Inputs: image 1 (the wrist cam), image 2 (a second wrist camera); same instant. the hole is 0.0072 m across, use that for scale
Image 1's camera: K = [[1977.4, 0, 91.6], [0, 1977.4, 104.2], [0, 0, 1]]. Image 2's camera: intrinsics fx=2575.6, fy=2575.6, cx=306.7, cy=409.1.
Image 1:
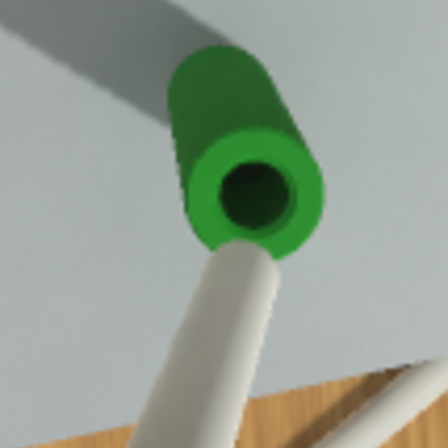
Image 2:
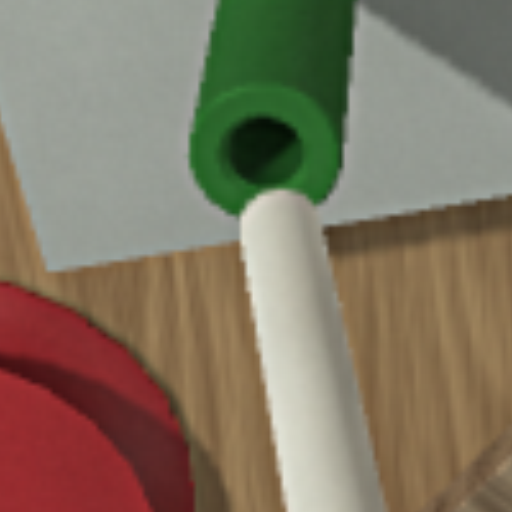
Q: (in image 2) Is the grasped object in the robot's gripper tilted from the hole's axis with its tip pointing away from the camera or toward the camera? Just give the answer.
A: Away
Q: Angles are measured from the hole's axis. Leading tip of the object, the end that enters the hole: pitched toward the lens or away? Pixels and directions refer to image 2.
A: Away
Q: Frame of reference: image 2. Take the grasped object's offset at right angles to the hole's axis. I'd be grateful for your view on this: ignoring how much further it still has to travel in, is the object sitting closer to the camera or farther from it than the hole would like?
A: closer
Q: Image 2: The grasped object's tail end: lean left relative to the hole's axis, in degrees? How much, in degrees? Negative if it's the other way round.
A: -9
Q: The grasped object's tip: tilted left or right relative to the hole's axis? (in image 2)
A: Left
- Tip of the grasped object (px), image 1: [240, 277]
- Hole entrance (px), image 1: [254, 196]
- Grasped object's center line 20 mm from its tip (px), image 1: [218, 339]
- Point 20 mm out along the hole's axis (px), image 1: [269, 241]
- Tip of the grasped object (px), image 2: [280, 226]
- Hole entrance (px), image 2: [265, 156]
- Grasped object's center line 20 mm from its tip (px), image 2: [303, 342]
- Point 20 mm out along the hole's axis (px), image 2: [249, 260]
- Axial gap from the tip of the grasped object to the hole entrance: 20.0 mm
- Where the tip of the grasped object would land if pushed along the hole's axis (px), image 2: [293, 123]
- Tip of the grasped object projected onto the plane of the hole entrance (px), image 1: [228, 229]
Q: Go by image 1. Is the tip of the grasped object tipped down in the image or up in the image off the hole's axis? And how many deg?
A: 1 deg up
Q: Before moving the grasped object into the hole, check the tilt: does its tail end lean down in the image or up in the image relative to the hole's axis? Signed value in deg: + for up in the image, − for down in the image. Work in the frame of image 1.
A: -1
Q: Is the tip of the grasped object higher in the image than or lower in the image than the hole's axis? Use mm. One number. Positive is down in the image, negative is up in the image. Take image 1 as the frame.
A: 3.4
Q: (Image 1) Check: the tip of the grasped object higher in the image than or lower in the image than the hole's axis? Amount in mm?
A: 3.4 mm lower
